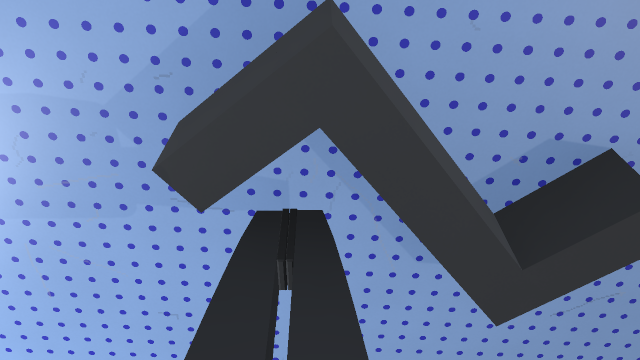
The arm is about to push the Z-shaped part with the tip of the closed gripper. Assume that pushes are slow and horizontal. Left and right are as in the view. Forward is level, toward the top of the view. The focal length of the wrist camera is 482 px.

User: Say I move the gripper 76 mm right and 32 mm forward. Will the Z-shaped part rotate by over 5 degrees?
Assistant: No
